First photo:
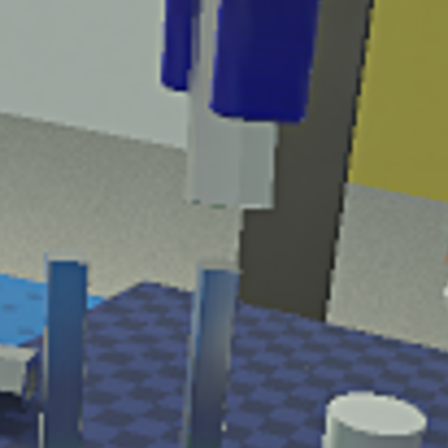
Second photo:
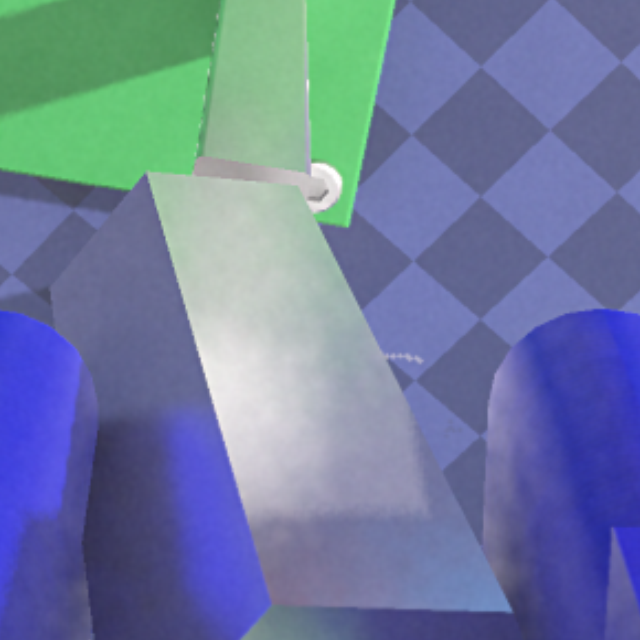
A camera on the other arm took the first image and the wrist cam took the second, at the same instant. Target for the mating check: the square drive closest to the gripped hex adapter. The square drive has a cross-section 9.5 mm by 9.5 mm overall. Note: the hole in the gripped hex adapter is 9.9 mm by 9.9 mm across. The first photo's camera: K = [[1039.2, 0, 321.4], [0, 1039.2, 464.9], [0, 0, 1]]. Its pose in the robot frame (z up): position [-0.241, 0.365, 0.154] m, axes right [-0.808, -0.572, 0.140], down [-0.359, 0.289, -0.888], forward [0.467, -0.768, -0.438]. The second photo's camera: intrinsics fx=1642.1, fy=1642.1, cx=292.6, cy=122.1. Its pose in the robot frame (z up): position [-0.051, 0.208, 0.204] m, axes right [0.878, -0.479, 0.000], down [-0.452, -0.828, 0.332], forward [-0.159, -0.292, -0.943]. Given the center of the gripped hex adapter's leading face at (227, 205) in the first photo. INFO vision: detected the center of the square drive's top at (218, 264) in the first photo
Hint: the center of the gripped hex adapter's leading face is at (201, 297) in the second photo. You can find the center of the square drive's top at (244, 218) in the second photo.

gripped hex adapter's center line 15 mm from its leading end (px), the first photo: (230, 140)
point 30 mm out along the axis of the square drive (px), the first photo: (230, 142)
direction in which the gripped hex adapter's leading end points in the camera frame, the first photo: [-0.08, 0.96, 0.27]
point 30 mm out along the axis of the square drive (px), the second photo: (231, 399)
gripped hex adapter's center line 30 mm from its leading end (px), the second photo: (276, 539)
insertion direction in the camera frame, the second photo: [0.00, -0.33, 0.94]
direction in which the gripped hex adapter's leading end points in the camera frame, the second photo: [-0.19, -0.35, 0.92]
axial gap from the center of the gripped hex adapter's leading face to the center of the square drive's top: 0.0156 m
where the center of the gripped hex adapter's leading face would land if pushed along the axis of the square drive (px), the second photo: (211, 214)
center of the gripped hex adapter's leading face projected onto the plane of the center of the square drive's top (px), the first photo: (221, 267)
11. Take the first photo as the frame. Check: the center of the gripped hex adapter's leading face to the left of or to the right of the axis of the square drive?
right
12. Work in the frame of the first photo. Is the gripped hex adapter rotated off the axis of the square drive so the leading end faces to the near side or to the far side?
near side
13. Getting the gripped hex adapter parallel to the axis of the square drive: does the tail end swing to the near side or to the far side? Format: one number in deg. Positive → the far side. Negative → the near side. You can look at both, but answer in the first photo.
-11
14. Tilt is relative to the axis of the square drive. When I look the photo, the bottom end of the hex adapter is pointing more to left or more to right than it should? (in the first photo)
right
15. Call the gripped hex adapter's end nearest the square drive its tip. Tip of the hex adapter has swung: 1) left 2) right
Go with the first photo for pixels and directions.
2
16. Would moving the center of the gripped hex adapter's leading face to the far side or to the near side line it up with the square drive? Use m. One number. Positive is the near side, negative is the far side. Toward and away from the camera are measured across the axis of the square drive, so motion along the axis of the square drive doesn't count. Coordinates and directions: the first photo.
-0.0026
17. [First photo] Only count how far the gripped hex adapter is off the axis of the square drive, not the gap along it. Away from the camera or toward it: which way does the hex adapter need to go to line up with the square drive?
away
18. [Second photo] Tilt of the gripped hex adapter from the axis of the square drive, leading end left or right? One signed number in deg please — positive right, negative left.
-11
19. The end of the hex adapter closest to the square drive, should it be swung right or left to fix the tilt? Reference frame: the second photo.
It should be swung right.
